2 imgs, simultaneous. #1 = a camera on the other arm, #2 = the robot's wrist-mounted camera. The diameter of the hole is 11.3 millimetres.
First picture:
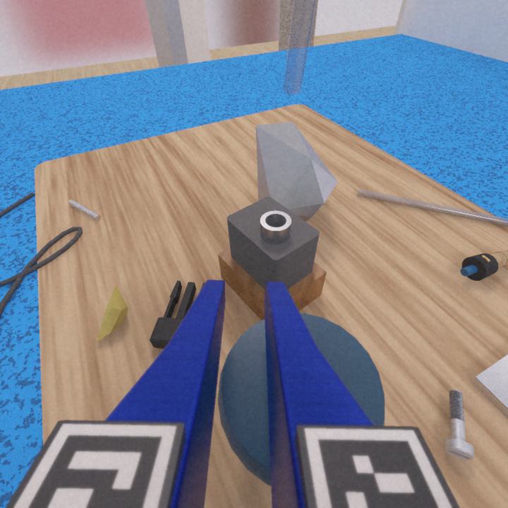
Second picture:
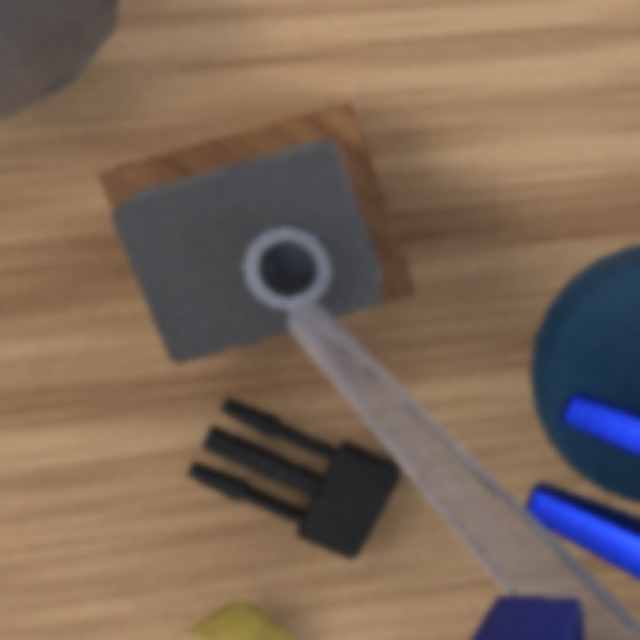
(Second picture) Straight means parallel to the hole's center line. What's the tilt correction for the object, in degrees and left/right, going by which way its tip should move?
11° right

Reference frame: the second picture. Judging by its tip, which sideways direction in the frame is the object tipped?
Left

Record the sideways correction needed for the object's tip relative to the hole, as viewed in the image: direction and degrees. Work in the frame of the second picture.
Right, 11°

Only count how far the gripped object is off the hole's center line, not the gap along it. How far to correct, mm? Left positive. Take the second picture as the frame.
6 mm

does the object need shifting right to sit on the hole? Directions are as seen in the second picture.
no

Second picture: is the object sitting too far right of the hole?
yes
